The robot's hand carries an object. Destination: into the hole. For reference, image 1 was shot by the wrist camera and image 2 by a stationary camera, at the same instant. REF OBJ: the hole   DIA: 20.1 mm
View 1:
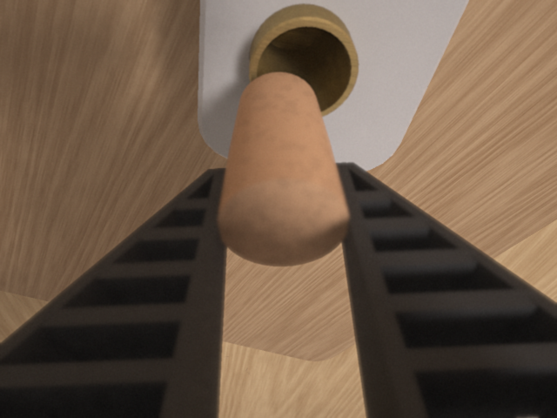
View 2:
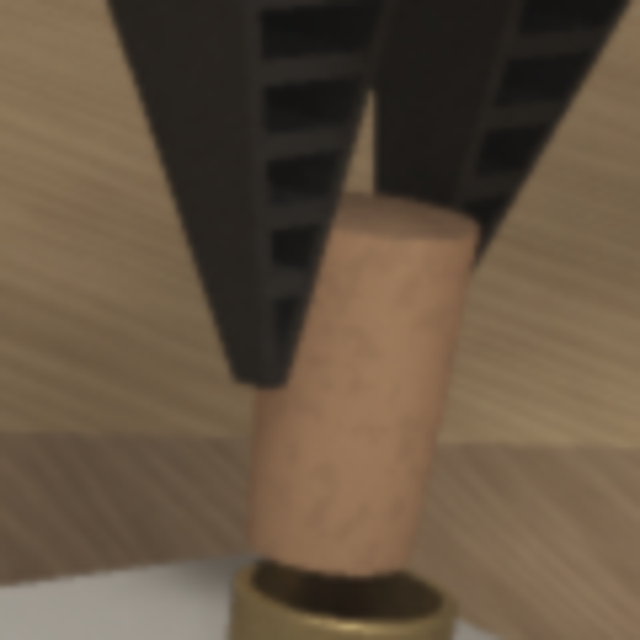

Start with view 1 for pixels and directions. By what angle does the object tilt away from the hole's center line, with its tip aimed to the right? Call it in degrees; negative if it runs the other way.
+1
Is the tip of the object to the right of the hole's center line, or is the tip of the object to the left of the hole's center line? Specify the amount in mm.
Left, 6.4 mm
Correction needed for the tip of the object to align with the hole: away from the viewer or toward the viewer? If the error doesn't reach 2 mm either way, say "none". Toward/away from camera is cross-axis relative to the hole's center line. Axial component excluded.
Toward
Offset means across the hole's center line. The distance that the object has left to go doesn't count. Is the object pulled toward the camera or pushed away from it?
pushed
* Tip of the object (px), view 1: (278, 109)
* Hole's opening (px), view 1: (304, 75)
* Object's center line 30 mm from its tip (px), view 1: (282, 205)
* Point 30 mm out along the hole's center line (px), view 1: (319, 166)
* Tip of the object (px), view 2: (327, 548)
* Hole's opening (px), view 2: (346, 589)
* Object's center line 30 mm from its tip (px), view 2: (369, 264)
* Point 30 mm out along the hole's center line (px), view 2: (387, 302)
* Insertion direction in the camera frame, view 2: [-0.11, 0.90, 0.42]
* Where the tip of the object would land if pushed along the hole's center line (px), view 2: (326, 561)
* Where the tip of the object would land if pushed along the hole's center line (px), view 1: (278, 105)
